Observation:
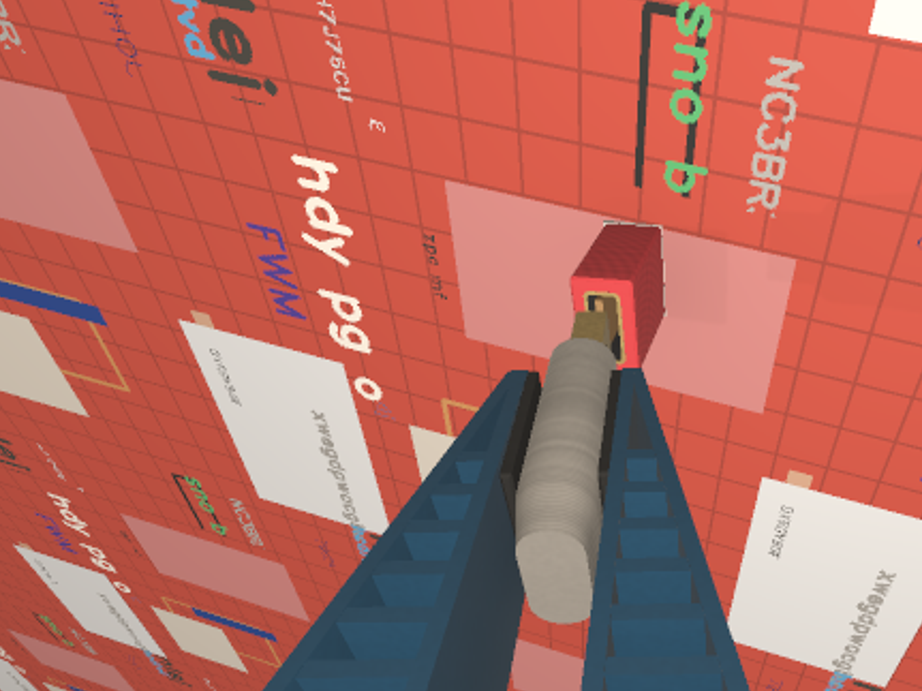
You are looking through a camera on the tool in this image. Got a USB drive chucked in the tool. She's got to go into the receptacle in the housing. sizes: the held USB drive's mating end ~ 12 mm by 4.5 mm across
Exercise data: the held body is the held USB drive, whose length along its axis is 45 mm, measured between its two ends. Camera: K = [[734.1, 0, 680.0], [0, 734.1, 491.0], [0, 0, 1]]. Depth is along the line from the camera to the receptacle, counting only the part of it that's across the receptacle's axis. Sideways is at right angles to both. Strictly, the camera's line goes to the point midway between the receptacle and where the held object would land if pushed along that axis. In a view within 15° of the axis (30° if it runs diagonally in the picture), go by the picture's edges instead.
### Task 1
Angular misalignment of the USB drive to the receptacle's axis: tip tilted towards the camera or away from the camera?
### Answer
Away
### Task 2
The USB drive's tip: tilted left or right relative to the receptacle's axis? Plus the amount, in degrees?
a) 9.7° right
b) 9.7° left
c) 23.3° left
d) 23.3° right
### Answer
b
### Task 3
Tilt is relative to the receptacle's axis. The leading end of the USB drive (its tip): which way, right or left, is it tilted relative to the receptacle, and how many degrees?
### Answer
Left, 9.7°
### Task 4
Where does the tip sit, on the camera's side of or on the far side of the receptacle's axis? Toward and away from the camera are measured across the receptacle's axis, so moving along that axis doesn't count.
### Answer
Camera's side
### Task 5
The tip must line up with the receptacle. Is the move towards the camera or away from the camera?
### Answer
Away
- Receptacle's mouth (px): (605,328)
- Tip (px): (595,346)
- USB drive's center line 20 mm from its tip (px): (581,429)
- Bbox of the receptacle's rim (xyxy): [586, 294, 622, 361]
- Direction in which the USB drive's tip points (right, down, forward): [0.00, -0.68, 0.74]
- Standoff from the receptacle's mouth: 16.3 mm
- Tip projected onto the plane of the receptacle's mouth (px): (624,293)
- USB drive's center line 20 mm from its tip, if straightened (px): (551,430)
